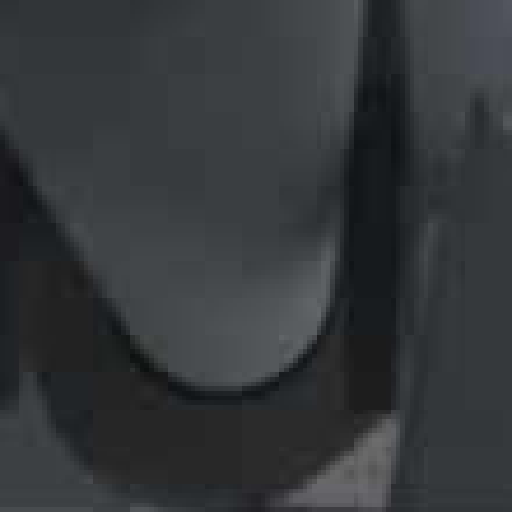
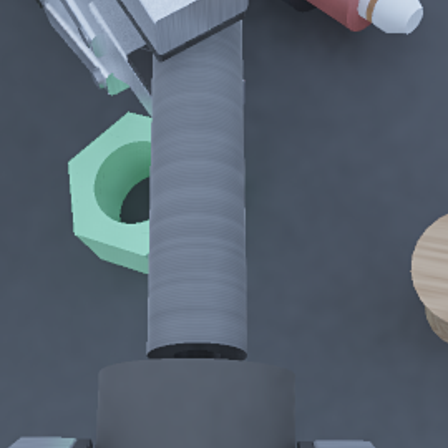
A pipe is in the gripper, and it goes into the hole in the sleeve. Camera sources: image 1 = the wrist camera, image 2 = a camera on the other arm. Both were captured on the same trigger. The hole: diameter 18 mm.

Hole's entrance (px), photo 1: [222, 280]
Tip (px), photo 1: [224, 276]
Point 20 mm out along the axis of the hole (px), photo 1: [234, 238]
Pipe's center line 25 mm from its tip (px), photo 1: [213, 228]
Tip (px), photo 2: [197, 356]
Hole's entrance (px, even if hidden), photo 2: [197, 375]
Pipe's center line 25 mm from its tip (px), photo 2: [197, 213]
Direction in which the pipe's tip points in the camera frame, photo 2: [0.01, 0.96, -0.28]
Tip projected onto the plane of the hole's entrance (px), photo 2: [196, 375]
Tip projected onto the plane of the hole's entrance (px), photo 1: [222, 282]

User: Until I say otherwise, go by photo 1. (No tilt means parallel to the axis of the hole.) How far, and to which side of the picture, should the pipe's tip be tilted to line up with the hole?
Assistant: 4° to the left

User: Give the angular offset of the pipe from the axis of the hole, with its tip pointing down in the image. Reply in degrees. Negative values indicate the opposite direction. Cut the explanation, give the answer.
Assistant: -1

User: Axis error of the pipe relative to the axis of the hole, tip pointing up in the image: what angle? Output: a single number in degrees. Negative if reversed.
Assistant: +1
